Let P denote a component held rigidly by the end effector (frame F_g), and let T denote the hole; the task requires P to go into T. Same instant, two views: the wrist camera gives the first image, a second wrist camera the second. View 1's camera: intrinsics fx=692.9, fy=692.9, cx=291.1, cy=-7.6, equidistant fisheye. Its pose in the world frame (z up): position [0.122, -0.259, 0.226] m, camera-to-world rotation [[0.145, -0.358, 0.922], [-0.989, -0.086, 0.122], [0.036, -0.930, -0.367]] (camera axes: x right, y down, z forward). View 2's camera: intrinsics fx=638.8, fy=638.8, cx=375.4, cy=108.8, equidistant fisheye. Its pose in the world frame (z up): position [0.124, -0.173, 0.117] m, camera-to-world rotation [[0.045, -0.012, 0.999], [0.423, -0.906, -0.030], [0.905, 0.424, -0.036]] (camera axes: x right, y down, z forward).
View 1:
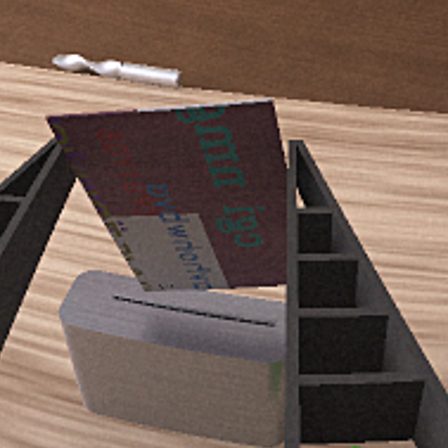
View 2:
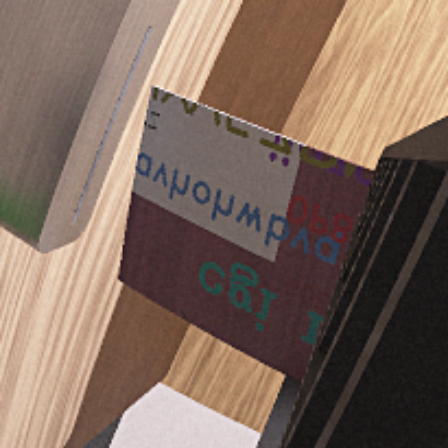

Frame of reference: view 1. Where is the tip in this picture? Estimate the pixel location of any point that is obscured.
(226, 288)
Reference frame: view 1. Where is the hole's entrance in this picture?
(192, 311)
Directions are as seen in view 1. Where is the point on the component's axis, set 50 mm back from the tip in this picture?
(189, 200)
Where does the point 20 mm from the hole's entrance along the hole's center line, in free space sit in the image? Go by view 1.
(188, 268)
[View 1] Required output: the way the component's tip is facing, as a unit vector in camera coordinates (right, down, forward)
[0.12, 0.78, 0.61]
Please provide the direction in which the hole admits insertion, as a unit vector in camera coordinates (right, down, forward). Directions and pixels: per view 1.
[-0.04, 0.93, 0.37]
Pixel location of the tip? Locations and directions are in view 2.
(132, 187)
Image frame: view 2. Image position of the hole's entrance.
(108, 128)
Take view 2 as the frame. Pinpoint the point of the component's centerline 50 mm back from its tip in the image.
(297, 268)
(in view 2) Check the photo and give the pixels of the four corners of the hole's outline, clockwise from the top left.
(147, 33), (149, 33), (76, 218), (73, 219)
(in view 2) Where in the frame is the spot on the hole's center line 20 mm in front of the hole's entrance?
(174, 164)
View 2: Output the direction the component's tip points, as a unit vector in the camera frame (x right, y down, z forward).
[-0.89, -0.30, 0.34]
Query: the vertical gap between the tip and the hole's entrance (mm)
11.2 mm
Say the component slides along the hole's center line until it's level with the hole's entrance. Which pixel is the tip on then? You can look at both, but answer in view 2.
(97, 167)
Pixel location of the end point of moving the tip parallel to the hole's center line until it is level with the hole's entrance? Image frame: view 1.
(227, 311)
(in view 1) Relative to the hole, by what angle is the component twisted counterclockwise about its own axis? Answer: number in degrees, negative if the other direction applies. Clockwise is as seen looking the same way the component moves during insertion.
9
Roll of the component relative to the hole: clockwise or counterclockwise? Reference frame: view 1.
counterclockwise
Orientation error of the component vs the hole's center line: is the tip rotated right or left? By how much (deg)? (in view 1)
right, 11 degrees
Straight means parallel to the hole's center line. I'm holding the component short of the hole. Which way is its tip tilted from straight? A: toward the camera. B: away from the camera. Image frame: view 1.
B
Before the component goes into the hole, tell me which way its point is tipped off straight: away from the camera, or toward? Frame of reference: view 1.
Away
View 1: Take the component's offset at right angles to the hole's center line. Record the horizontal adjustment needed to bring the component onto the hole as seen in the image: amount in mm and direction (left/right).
11.5 mm left
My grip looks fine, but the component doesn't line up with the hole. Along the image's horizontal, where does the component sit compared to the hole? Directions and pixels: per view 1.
To the right of it.
